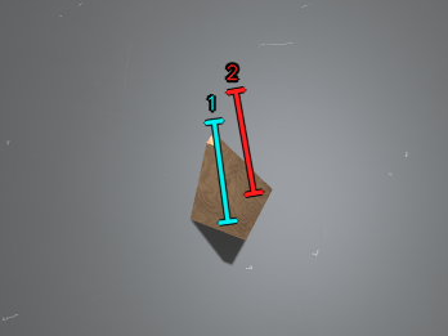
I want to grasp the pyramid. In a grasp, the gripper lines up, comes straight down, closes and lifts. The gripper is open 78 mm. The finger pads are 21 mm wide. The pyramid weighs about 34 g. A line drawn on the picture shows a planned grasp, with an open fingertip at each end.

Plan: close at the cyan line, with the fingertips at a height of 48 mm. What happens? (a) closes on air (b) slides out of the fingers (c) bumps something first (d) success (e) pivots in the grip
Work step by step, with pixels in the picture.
Open fingertips: (214, 121) and (227, 221)
Way in: clear.
The fingers overlap it by 29 mm from their tips.
Width at the pads: 27 mm
Once gripped, the pads press on it about 20° from head-on.
Weight: about 34 g
Center of mass: (227, 188), 0 mm horizontally from the middle of where it's gripped
The pads can hold that.
Answer: d
